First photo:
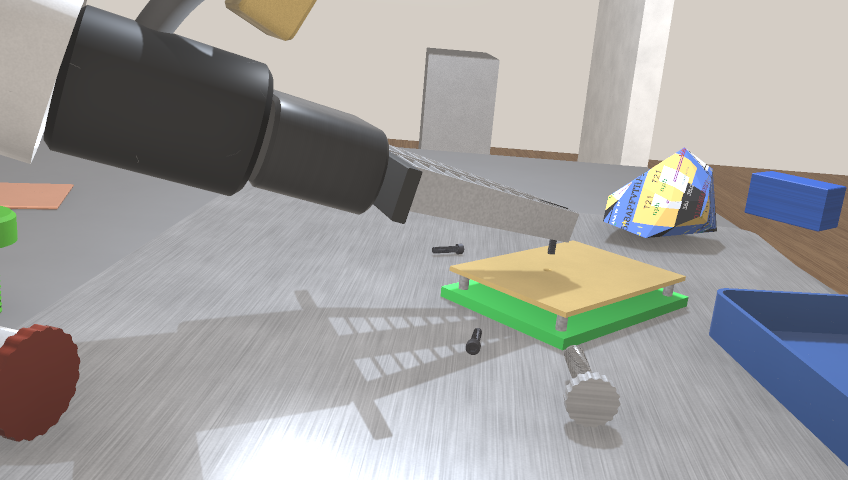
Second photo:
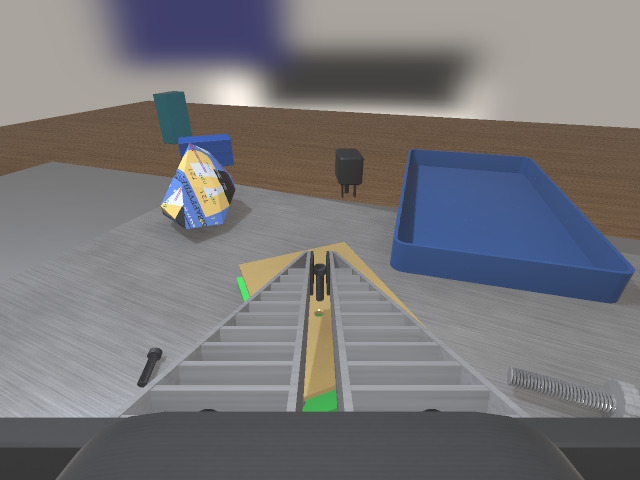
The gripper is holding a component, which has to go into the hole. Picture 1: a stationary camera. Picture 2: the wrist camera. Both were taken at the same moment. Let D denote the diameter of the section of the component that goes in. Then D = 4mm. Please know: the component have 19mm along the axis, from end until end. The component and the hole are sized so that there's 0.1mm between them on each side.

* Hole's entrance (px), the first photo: (547, 269)
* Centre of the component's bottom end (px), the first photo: (551, 253)
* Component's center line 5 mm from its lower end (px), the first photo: (552, 244)
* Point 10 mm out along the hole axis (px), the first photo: (550, 251)
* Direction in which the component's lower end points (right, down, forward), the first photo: [-0.12, 0.96, 0.26]
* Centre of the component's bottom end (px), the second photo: (319, 299)
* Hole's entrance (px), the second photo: (319, 313)
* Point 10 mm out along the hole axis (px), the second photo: (318, 297)
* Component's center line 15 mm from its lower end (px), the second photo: (319, 273)
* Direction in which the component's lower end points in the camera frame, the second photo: [0.00, 0.88, 0.47]
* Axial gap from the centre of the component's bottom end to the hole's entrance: 8.8 mm
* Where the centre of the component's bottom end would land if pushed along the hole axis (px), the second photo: (319, 312)
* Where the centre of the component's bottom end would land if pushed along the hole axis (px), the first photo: (548, 270)
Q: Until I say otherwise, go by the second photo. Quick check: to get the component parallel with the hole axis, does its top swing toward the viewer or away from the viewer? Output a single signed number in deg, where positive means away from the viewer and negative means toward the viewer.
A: -2.0
